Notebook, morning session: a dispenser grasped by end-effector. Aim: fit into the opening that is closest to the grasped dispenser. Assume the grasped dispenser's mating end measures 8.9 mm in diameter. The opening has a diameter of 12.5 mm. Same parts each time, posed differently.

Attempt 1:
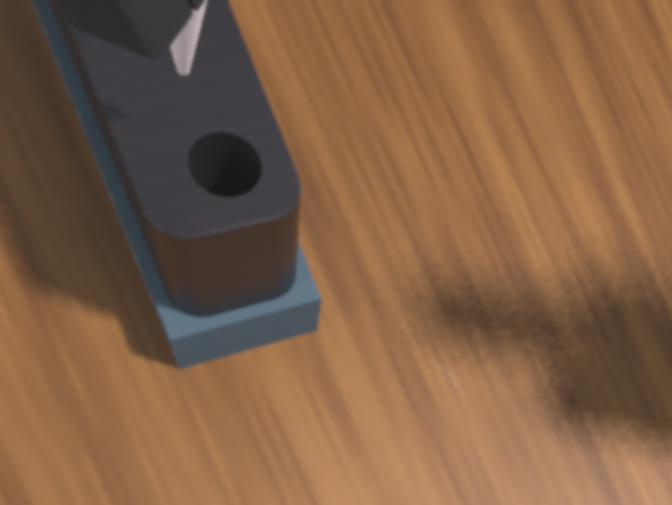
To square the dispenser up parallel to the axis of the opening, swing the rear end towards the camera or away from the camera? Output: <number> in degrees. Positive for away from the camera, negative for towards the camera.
9
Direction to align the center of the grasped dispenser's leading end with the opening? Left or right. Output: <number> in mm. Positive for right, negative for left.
5

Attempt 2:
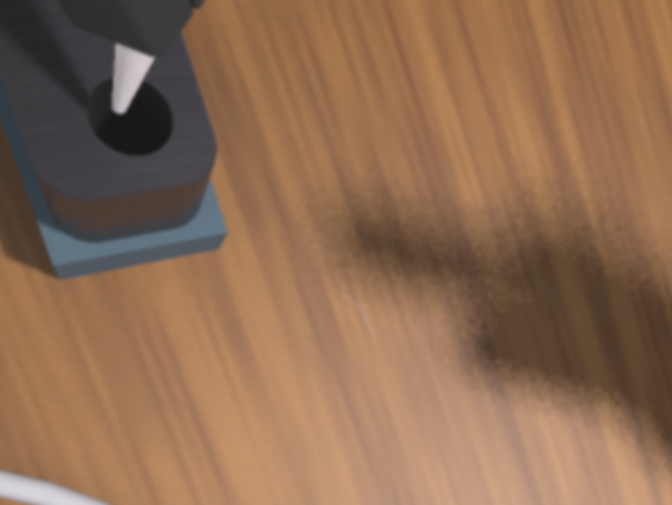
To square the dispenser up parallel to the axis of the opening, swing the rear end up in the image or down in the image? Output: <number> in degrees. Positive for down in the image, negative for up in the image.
11
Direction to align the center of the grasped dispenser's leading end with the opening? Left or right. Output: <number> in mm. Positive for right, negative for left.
2

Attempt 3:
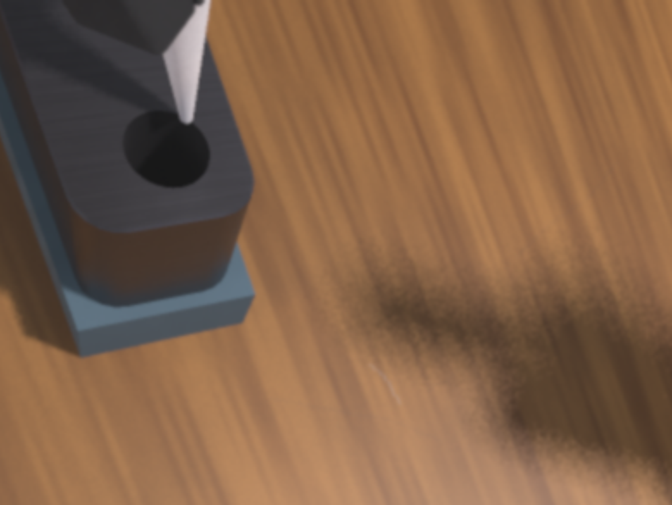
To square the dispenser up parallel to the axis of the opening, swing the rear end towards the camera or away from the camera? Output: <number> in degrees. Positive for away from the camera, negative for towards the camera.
-2
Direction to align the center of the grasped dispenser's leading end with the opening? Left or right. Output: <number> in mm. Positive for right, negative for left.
-2

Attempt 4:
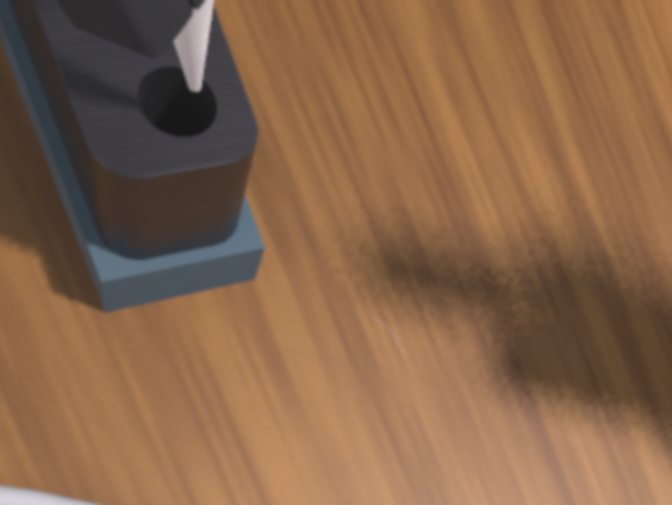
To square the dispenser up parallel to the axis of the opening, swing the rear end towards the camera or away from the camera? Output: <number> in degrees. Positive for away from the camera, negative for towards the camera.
4
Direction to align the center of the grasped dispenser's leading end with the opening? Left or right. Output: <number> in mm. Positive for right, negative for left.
-2

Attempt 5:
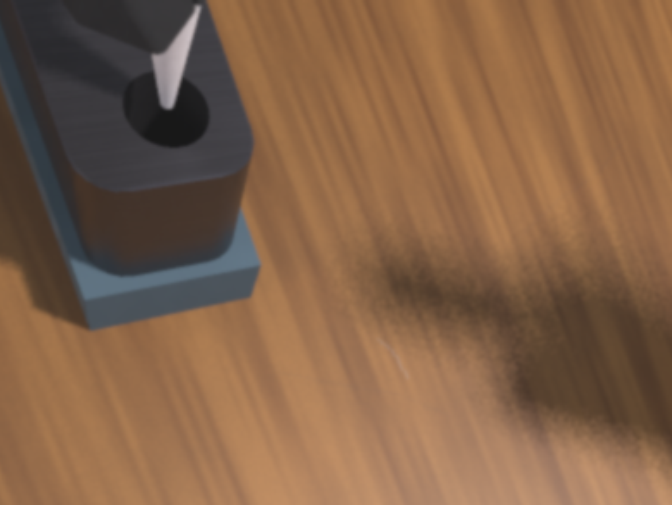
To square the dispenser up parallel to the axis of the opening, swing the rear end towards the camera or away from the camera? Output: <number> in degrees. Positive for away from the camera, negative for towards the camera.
0
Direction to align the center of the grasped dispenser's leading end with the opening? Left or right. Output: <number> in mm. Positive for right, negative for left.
0

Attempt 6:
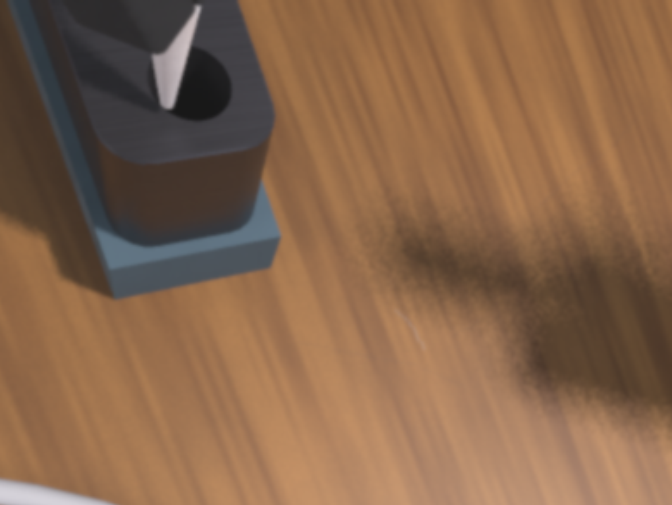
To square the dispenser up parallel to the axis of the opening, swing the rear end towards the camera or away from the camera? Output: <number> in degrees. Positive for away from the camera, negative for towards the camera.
-2
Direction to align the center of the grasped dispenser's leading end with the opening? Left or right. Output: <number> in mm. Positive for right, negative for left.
3

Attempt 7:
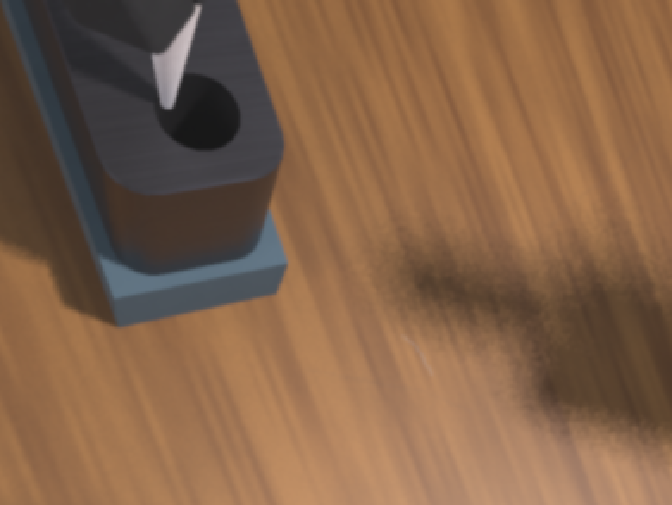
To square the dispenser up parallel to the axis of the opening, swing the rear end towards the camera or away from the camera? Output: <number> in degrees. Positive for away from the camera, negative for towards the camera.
-1
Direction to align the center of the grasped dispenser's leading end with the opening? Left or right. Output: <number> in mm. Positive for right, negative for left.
4

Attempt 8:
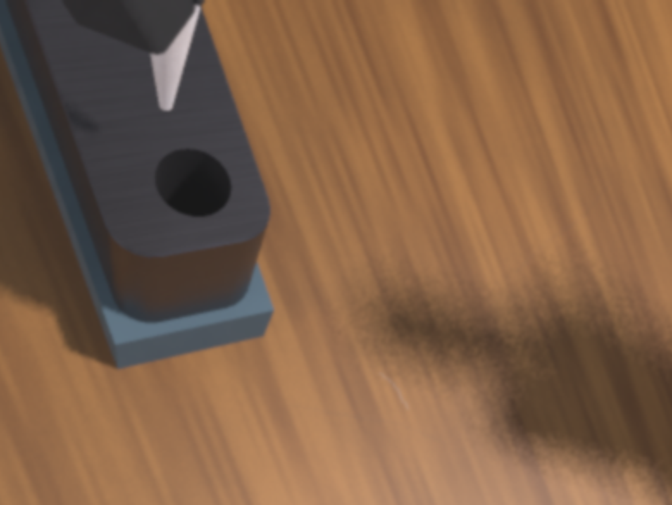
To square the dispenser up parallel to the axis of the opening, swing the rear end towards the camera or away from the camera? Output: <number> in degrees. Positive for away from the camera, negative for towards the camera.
0
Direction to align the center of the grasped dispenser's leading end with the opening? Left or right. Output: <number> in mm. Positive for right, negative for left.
5
